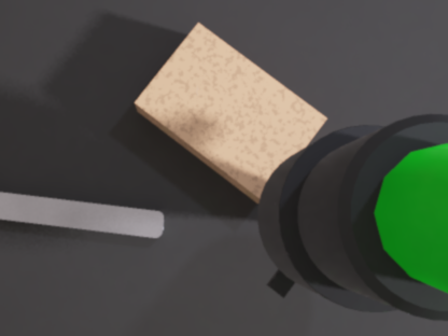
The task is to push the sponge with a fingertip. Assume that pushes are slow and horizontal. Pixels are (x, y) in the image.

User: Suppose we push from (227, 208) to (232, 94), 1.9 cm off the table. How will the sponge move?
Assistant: It slides, and turns counterclockwise by about 10° (seen from above).
